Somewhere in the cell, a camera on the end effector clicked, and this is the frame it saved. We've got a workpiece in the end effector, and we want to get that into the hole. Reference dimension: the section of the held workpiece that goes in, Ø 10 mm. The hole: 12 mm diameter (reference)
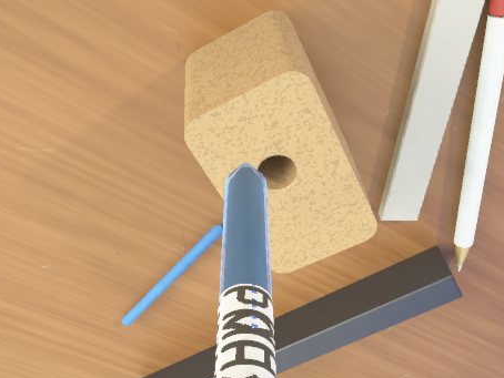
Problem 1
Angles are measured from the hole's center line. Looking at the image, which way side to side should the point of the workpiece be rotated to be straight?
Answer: Left
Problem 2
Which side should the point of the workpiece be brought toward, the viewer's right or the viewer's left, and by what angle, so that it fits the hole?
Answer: The viewer's left, 3°
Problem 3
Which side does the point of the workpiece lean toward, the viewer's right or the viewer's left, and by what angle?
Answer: The viewer's right, 3°
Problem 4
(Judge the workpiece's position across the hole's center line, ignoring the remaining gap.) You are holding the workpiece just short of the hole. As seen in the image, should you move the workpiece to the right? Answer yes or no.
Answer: Yes
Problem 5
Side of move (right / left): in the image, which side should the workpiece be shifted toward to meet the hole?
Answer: Right
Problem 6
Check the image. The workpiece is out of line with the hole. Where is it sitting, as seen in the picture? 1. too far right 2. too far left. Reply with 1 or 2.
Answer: 2
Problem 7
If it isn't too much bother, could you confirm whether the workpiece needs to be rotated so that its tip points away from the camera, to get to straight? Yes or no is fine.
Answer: No
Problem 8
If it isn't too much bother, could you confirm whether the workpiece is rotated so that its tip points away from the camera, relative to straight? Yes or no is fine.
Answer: Yes
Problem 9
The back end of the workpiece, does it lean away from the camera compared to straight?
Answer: No
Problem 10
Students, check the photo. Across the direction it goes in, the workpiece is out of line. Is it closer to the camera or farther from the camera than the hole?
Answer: Closer
